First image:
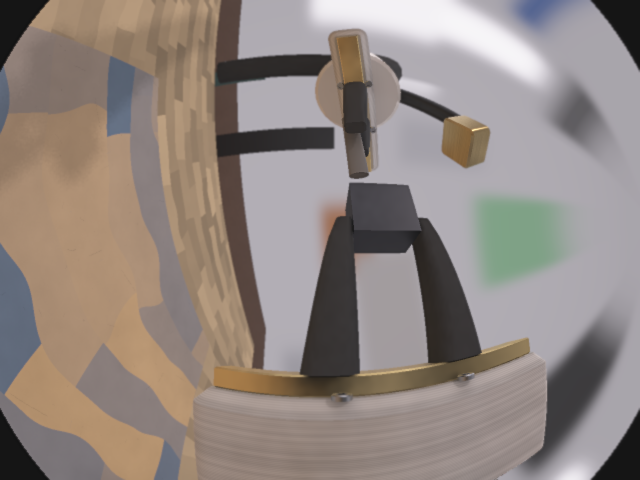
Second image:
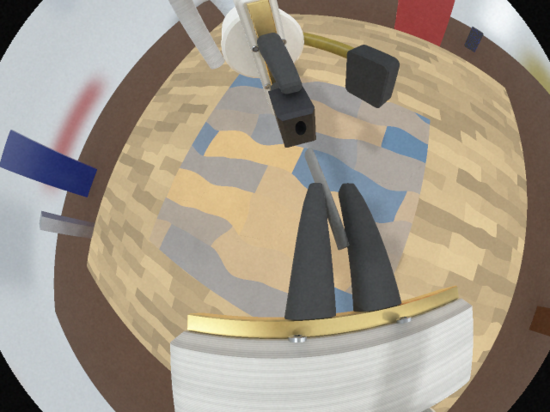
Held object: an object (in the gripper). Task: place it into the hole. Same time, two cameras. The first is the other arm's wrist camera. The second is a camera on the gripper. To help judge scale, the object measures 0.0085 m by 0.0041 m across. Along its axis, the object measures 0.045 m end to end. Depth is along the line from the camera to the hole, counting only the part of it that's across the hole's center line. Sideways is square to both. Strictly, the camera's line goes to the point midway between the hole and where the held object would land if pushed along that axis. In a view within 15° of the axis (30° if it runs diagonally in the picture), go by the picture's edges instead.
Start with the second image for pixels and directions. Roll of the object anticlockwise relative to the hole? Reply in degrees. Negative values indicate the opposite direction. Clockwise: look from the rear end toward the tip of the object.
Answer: -11
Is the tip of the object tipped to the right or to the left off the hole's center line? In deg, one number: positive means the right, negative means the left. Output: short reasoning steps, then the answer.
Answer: Tip at [308, 153]
30 mm back along its center line: [331, 212]
If it were straight, that would be at [329, 213]
The difference has a component of 2.6 px to the right
At about 2.48 px/mm, that's 2.6 / 2.48 = 1.0 mm
Its rear end leans asin(1.0 / 30) = 2° that way, so its tip points to the left
=> -2
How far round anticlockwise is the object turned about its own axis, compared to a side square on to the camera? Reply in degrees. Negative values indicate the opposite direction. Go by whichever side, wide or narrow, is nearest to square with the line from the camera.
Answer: -22
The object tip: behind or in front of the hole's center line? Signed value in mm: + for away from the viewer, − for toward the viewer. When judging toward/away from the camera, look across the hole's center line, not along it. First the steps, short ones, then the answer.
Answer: The second image: tip at [308, 153], hole at [300, 128]
The first image: tip at [359, 175], hole at [380, 193]
Let g be the gap along the axis, d the offset away from the second image's camera, and s the offset to the right in the second image
s ≈ -0.8 mm
In the second image it looks 12.2 mm out along the axis: 0.75 g + 0.67 d = 12.2
In the first image it looks -7.1 mm across the axis (right is positive): -0.87 d + 0.49 s = -7.1
Solving: g = 9.4 mm, d = 7.7 mm
=> 7.7
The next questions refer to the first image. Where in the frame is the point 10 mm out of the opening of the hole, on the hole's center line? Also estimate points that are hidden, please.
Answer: [376, 175]
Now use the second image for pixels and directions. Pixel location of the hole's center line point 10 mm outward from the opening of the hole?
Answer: [307, 144]
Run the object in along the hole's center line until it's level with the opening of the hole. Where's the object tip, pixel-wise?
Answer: [303, 138]
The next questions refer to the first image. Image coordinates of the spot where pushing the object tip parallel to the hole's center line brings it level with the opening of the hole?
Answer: [361, 192]
